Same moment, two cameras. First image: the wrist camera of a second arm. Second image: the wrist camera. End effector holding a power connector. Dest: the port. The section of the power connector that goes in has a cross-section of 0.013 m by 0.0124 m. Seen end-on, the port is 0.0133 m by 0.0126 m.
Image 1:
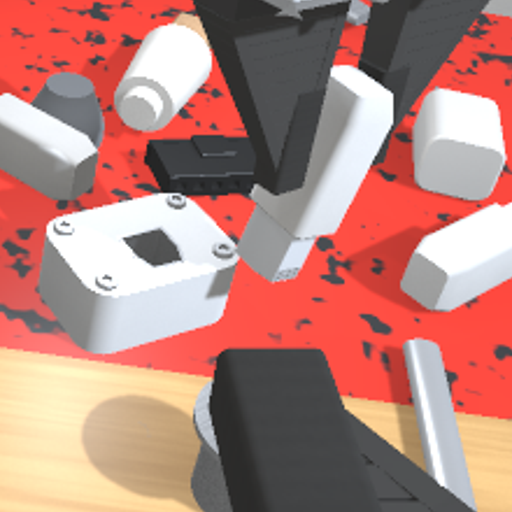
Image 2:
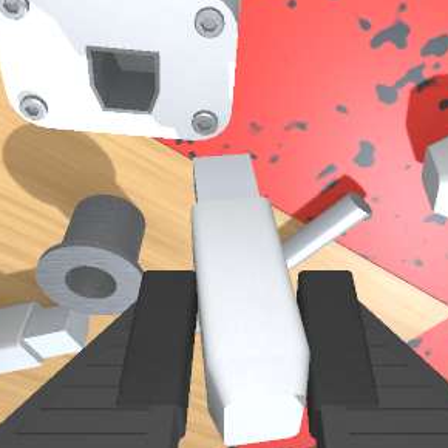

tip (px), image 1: (266, 265)
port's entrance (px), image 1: (154, 248)
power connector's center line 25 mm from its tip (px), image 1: (305, 186)
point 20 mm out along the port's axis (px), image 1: (168, 188)
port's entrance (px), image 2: (124, 82)
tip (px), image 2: (221, 177)
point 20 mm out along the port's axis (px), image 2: (102, 140)
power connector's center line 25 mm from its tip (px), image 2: (236, 263)
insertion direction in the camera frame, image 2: [0.02, -0.65, 0.76]
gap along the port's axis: 4.3 mm
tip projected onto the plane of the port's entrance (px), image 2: (222, 165)
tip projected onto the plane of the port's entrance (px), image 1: (263, 277)

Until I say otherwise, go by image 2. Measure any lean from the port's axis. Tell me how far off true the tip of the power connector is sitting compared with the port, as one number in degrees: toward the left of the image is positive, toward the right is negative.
10°

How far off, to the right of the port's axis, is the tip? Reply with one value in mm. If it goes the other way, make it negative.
24.3

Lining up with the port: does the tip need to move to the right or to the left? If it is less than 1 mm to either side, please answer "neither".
left

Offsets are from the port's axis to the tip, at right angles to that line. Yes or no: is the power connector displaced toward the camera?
No

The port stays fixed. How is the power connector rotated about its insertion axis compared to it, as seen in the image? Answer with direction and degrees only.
counterclockwise 3 degrees

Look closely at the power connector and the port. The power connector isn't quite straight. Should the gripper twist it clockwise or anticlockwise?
clockwise
